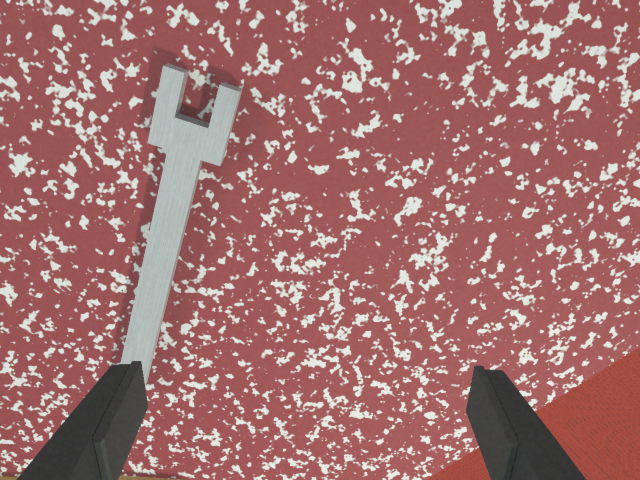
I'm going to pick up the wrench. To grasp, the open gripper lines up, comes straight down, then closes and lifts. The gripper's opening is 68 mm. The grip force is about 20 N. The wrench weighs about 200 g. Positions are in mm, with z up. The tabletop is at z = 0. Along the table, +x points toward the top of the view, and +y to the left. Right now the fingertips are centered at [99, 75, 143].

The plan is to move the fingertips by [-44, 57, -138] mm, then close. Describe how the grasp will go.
It's held firmly, and lifts cleanly.
